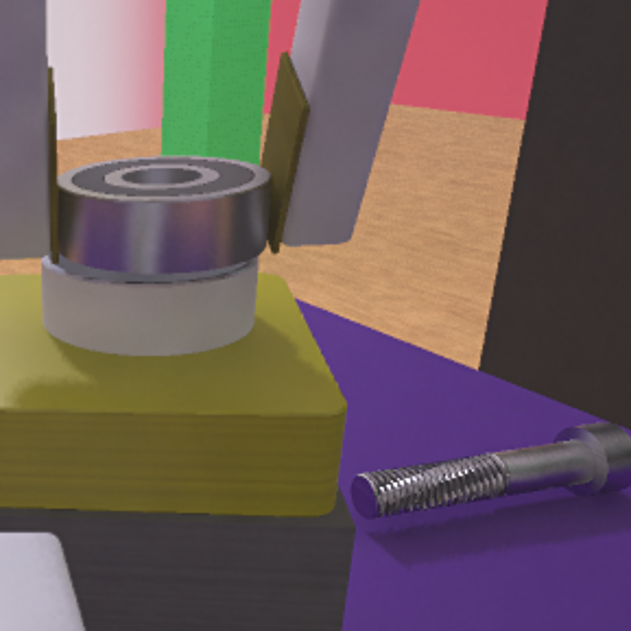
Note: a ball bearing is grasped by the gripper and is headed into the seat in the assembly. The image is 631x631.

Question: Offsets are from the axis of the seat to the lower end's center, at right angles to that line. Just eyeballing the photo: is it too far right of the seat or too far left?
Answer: It's too far right.
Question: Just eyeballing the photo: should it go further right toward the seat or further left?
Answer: It should go further left.
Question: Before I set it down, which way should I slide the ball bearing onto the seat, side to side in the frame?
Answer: Left
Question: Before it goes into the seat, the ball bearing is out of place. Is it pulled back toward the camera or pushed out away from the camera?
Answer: Pulled back
